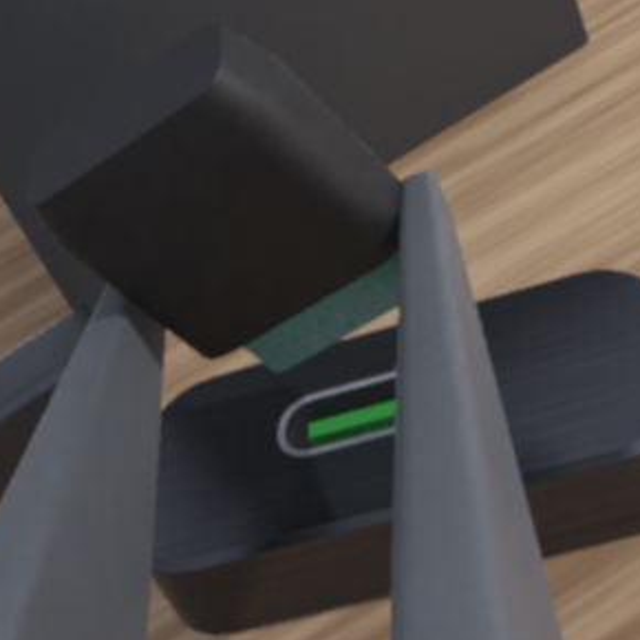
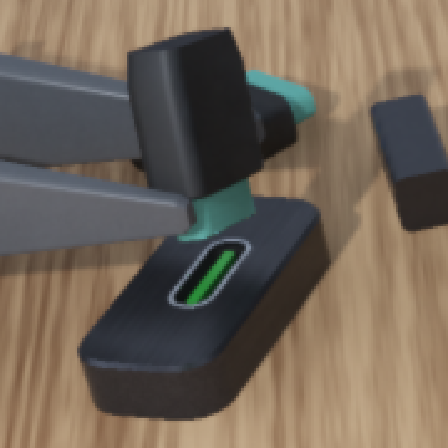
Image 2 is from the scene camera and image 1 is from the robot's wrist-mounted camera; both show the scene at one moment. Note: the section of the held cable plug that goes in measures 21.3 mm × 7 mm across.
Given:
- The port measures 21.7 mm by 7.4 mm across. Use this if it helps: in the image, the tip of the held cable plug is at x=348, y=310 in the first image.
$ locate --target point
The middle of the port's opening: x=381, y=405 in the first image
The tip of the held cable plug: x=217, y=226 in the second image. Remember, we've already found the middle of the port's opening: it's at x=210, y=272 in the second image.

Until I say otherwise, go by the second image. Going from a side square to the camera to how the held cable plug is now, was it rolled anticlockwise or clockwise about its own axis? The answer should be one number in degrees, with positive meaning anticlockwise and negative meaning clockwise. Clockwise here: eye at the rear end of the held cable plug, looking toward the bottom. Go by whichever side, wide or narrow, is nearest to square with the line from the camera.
-30.5

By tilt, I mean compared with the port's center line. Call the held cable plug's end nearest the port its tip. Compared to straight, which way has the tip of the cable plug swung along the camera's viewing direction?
Toward the camera

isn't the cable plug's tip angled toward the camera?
yes

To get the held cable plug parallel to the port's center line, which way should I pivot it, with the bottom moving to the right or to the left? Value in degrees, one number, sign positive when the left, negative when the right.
-2.7

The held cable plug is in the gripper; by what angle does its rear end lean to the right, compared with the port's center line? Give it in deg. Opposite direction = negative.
2.7

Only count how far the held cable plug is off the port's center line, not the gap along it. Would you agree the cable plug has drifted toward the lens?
Yes

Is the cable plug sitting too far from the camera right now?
No

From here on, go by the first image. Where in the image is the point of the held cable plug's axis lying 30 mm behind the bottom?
x=149, y=137

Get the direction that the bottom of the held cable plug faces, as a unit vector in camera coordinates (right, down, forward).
[0.61, 0.58, 0.54]

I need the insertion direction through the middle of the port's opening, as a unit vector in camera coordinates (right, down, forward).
[0.36, 0.77, 0.52]

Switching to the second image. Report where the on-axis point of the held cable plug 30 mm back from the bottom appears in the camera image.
x=184, y=60

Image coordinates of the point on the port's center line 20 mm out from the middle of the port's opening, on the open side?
x=185, y=177

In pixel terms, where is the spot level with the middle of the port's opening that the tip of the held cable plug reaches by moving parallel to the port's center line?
x=229, y=274

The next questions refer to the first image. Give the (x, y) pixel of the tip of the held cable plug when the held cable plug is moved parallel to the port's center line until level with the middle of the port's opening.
x=381, y=379
